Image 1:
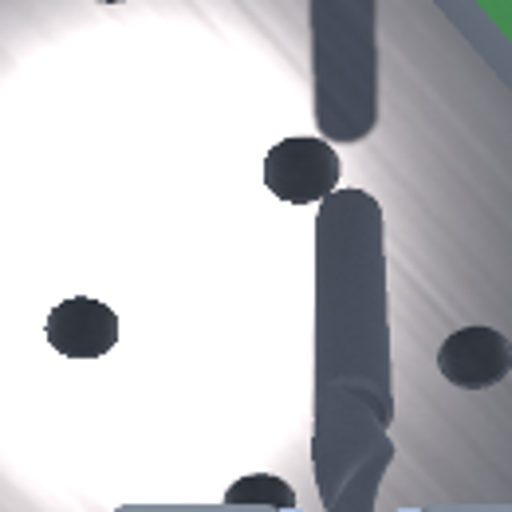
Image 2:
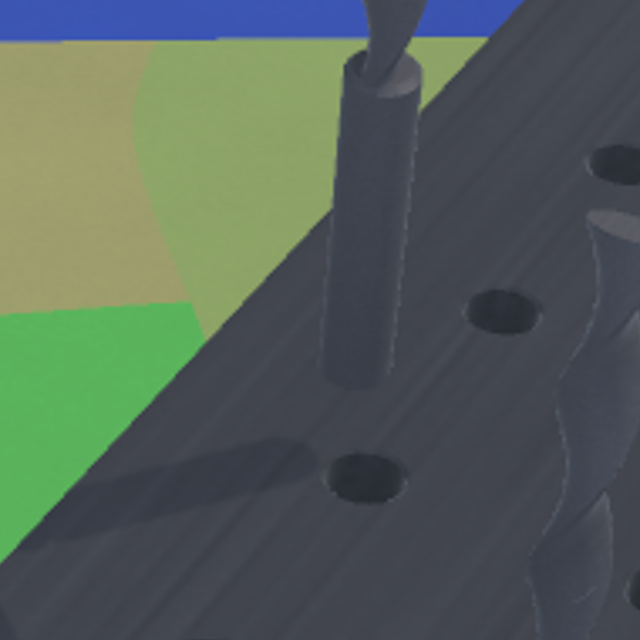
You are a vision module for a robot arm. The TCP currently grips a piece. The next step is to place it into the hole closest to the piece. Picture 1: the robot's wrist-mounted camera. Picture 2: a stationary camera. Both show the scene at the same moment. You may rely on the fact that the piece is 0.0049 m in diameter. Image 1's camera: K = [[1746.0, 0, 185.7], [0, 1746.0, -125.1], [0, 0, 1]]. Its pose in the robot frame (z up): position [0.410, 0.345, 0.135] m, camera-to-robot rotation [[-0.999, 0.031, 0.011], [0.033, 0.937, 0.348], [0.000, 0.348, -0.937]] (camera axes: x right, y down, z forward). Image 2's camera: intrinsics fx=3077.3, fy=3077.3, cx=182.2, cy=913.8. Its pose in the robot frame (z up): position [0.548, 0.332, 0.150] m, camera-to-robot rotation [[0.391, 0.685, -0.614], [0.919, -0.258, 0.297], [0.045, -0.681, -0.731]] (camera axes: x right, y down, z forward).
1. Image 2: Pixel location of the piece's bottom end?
(354, 371)
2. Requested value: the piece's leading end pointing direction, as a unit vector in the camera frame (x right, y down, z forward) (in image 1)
[0.08, -0.30, 0.95]
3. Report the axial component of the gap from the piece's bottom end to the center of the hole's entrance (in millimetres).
7
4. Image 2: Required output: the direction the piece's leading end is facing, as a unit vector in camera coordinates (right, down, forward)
[-0.03, 0.61, 0.79]
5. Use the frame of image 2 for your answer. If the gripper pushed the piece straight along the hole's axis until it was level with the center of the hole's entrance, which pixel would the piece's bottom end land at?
(346, 448)
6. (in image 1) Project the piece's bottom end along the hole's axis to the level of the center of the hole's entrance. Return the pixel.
(341, 169)
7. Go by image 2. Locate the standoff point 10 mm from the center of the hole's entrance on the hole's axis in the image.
(378, 357)
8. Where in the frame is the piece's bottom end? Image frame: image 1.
(349, 214)
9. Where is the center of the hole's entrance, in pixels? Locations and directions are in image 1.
(301, 170)
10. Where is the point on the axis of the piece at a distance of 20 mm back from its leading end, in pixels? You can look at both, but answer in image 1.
(352, 368)
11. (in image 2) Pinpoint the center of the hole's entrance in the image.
(365, 475)
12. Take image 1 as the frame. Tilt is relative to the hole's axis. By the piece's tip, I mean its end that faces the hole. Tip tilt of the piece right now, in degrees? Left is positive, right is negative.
-4°
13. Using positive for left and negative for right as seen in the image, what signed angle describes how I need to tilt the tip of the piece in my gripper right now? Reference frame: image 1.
4°
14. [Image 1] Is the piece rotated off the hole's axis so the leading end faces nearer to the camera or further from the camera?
further
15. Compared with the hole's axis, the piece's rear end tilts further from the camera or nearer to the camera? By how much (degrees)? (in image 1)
3° nearer
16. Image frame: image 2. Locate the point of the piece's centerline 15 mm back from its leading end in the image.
(371, 194)
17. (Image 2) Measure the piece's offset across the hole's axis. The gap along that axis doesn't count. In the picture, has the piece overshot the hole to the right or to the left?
It has overshot to the left.
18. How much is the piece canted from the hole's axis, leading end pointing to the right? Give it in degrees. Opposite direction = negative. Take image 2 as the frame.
0
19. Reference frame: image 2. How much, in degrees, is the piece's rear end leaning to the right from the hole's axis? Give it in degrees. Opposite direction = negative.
0
